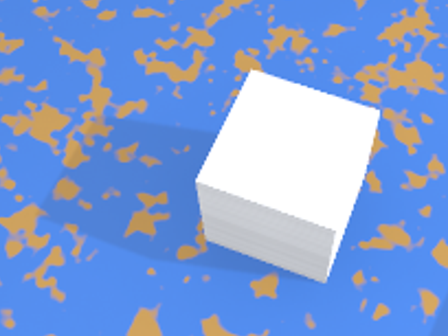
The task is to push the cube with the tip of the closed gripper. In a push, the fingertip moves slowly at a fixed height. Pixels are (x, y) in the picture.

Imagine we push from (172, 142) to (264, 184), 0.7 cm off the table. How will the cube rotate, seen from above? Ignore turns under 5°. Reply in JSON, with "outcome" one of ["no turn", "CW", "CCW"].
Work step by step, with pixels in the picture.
In the picture, it goes mostly right.
The center of mass is at (289, 178). Projected to the push's height, it's at (288, 195).
The push's line passes through the center of mass.
Pushing right, through the center of mass, slides it with almost no turn.
Answer: {"outcome": "no turn"}
